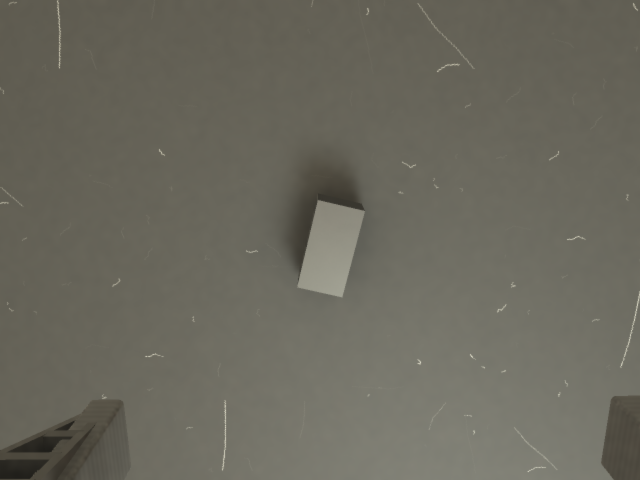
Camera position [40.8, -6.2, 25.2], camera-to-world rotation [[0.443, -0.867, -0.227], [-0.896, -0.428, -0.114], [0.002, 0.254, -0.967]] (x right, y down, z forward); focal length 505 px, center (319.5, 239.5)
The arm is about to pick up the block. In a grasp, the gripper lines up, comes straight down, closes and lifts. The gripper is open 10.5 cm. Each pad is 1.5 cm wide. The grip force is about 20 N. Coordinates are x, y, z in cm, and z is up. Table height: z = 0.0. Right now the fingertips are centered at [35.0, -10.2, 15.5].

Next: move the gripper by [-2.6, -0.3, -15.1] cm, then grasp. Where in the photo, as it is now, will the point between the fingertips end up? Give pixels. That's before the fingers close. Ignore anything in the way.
[322, 292]

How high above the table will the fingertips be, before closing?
0.4 cm

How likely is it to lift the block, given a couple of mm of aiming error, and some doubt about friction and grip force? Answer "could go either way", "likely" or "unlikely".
could go either way

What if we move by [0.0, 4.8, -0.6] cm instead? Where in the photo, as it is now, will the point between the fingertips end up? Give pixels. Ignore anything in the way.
[170, 331]

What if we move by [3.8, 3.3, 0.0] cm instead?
[308, 217]

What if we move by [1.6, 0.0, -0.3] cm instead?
[399, 367]

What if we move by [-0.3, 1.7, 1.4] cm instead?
[288, 455]

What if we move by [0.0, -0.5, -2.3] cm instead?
[376, 386]

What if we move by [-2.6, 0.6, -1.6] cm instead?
[293, 462]

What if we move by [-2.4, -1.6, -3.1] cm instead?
[368, 450]

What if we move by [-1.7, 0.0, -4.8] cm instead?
[328, 380]
